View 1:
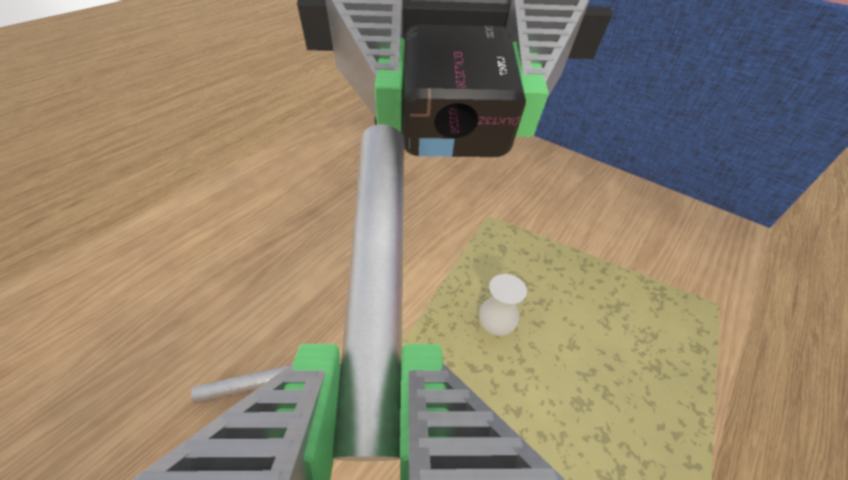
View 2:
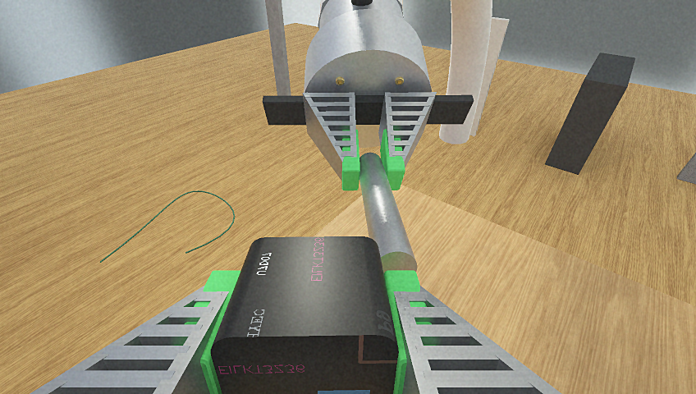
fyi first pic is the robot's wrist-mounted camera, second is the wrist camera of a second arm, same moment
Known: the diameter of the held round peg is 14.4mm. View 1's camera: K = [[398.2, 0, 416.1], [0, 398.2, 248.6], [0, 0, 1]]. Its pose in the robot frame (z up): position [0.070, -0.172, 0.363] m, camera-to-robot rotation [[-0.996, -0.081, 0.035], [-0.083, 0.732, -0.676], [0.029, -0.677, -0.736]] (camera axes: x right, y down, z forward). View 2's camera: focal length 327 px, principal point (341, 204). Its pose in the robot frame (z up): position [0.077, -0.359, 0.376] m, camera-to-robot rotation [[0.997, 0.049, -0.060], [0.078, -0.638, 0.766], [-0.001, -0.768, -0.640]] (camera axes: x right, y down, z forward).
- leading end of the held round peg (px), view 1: (382, 141)
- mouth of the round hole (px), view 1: (456, 121)
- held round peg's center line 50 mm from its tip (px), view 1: (376, 273)
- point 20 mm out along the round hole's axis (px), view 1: (460, 167)
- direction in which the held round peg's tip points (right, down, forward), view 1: [-0.01, -0.85, 0.52]
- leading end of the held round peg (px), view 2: (395, 268)
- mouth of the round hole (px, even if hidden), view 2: (322, 261)
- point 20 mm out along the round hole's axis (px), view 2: (324, 227)
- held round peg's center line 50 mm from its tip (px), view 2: (378, 199)
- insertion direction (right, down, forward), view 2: [0.02, 0.48, -0.88]
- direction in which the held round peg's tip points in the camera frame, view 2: [0.02, 0.48, -0.88]
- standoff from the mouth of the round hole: 0.32 cm
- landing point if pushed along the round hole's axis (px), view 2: (397, 275)
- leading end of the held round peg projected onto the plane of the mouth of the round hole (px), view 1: (383, 134)

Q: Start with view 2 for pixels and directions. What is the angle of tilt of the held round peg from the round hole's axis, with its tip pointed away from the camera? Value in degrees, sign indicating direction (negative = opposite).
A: 0

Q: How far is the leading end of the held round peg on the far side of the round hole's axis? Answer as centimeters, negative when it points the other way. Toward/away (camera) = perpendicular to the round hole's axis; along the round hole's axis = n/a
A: 0.87

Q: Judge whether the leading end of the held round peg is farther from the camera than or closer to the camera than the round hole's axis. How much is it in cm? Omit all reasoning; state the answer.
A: farther, 0.87 cm
